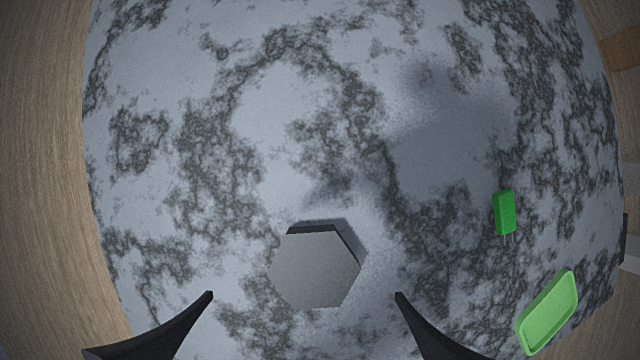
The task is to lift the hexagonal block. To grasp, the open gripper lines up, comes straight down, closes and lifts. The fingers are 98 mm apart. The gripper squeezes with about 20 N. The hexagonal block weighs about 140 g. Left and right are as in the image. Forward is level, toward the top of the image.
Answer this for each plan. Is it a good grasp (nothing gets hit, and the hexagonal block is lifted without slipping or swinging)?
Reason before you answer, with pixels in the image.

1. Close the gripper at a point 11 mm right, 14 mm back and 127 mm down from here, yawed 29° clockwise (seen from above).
Open fingertips: (277, 229) and (364, 272)
Their height above the table: 8 mm
Way in: clear.
The fingers overlap it by 22 mm from their tips.
Width at the pads: 76 mm
Once gripped, the pads press on it head-on.
Weight: about 140 g
Center of mass: (314, 266), 15 mm horizontally from the middle of where it's gripped
The pads can hold that.
Answer: Yes
